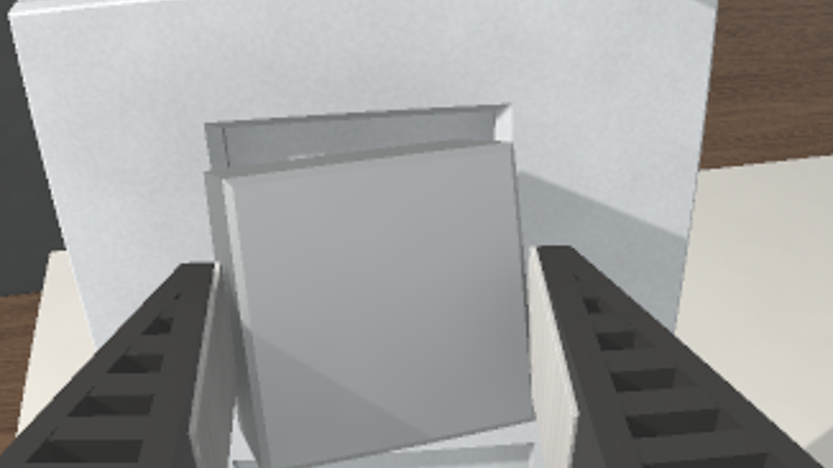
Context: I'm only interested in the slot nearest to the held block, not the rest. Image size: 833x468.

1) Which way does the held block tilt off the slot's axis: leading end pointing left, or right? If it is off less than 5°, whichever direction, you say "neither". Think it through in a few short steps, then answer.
Leading end at (345, 281)
20 mm back along its center line: (389, 308)
If it were straight, that would be at (346, 390)
The difference has a component of 45.2 px right
At about 9.14 px/mm, that's 45.2 / 9.14 = 4.9 mm
Its tail end leans asin(4.9 / 20) = 14° that way, so its leading end points left
=> Left
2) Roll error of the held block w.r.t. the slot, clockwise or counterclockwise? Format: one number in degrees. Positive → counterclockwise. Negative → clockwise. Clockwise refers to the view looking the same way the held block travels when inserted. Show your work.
Across its leading end, its midline runs from (331, 161) to (359, 396)
Matched to the slot, that would run from (329, 161) to (361, 396)
So it's rolled about 1° clockwise
=> -1
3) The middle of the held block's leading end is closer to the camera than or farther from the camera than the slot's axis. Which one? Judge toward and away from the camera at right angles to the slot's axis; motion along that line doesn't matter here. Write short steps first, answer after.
Leading end at (345, 281), slot at (367, 240)
Gap along the axis ≈ 15.1 mm
Pushed straight in, it lands at (345, 214)
Its miss has a component of 25.7 px closer to the camera
Scale that way ≈ 5.92 px/mm
Offset = 25.7 / 5.92 = 4.3 mm
=> Closer
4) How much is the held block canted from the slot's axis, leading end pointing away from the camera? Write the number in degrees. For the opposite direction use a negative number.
28
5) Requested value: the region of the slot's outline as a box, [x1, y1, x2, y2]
[220, 117, 497, 345]
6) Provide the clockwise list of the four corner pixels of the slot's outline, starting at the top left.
(220, 135), (497, 117), (494, 331), (254, 345)
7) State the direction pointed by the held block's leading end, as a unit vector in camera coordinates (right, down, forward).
[-0.28, -0.11, 0.95]
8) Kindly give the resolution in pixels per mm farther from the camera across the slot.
5.8
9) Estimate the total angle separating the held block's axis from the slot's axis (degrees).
31
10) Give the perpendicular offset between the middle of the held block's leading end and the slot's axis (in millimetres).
5.3
